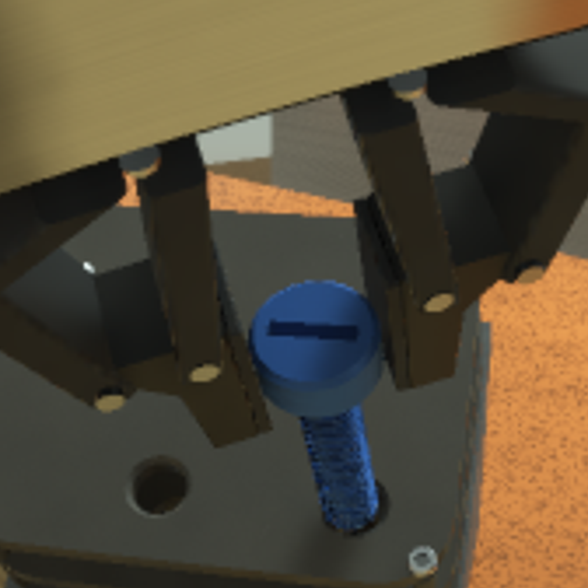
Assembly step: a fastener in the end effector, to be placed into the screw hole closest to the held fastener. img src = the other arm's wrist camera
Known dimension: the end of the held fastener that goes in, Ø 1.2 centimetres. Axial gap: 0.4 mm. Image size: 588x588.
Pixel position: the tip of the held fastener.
(350, 506)

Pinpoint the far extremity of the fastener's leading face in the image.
(345, 483)

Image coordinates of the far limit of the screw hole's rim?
(349, 479)

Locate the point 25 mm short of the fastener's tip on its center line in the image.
(338, 449)

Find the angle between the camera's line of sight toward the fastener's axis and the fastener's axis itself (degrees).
27

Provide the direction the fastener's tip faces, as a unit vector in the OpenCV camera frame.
[0.10, 0.50, 0.86]

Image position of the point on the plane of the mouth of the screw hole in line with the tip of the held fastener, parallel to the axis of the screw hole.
(350, 507)

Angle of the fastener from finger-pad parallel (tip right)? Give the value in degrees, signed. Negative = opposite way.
0
